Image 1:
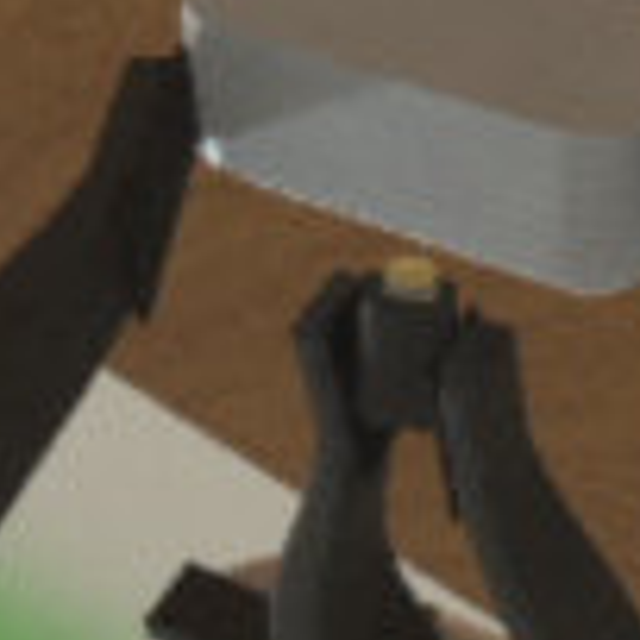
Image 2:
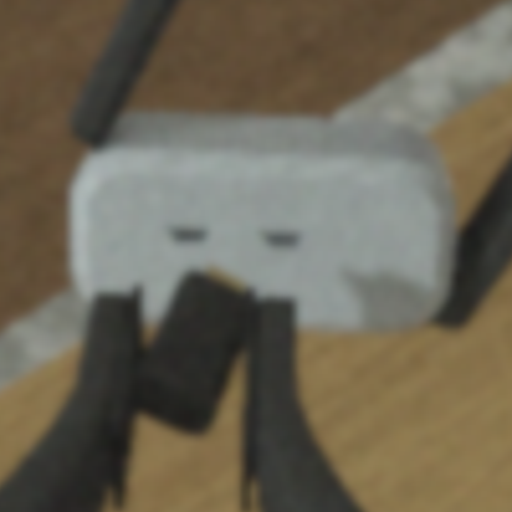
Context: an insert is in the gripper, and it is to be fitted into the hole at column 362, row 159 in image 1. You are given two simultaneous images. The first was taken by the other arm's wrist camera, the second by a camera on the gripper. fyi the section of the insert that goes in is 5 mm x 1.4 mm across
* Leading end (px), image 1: [413, 264]
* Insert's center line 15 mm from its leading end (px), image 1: [407, 354]
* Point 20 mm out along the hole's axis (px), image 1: [368, 320]
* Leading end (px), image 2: [226, 277]
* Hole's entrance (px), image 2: [190, 237]
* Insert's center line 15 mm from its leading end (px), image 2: [194, 350]
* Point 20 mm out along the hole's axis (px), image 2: [175, 303]
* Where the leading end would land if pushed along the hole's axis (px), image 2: [231, 242]
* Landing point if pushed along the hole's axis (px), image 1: [411, 171]
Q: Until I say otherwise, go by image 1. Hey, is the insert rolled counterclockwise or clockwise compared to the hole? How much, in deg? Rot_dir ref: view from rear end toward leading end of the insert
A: Hard to tell from this view: probably between 37.0° clockwise and 5.0° clockwise. I'd look again from closer, or from another side.
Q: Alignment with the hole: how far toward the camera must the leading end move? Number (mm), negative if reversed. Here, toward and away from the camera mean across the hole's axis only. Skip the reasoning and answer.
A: -2.4
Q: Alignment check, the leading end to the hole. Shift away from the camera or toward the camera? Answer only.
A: Away
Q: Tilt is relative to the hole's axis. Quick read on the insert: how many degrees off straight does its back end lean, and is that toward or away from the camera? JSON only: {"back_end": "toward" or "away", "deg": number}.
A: {"back_end": "away", "deg": 13.2}
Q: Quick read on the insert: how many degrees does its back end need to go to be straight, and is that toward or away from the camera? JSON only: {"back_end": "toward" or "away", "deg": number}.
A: {"back_end": "toward", "deg": 13.2}
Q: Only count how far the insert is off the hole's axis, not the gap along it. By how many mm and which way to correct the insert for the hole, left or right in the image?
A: 4.6 mm left
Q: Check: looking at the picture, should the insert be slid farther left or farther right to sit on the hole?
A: Farther left
